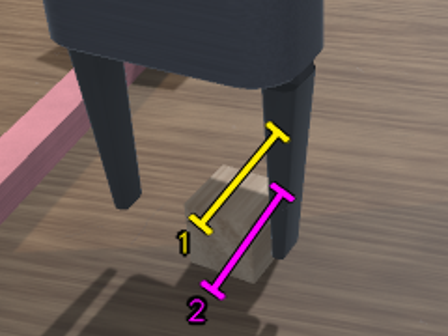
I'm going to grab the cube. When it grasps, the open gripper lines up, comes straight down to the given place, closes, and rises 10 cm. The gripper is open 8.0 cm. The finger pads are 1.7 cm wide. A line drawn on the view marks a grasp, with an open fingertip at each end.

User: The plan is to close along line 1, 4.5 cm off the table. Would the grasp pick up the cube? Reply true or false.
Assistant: false
